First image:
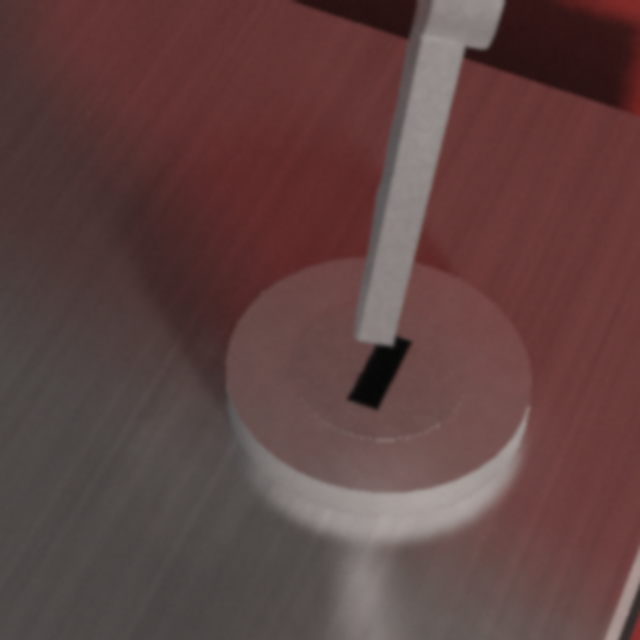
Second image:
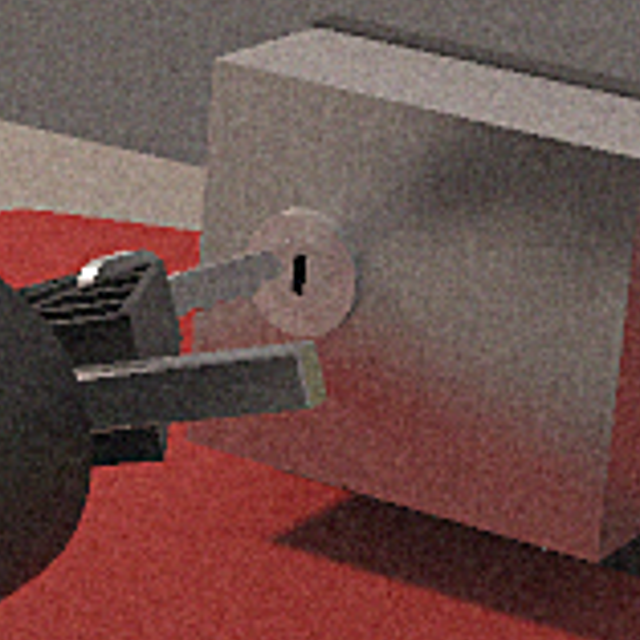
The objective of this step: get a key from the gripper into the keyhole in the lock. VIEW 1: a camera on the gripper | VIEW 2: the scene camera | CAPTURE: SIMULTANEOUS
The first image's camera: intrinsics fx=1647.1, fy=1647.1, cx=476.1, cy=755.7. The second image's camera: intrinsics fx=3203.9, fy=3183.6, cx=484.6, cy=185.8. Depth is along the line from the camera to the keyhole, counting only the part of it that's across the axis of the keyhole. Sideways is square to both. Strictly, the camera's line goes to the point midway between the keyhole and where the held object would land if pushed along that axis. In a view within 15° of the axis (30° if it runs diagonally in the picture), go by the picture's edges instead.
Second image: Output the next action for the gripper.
Swing the key's tail end 4° toward the bottom of the picture and 5° nearer to the camera, pivoting on its tip. Turn it 19° clockwise, as seen from its tail end. Move the key 2.7 mm toward the bottom of the picture and 1.5 mm further from the camera. Then push it straight in.
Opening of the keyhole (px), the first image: (380, 370)
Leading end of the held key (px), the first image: (371, 328)
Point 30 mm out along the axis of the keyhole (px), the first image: (404, 32)
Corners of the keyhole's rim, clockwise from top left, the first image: (382, 330), (413, 341), (377, 411), (345, 400)
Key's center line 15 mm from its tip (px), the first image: (406, 174)
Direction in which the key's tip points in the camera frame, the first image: [-0.20, 0.42, 0.89]
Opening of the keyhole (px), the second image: (299, 274)
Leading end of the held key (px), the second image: (277, 267)
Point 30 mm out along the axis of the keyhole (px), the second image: (207, 313)
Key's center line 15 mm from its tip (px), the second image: (223, 283)
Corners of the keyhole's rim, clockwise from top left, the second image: (294, 253), (307, 256), (303, 296), (291, 292)
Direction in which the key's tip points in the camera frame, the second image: [0.57, -0.16, 0.81]
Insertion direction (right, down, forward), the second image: [0.48, -0.20, 0.86]
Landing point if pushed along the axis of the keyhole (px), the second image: (299, 258)
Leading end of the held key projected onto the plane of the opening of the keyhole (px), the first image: (367, 400)
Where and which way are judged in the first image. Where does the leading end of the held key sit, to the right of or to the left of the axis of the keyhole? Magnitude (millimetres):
0.8 mm left
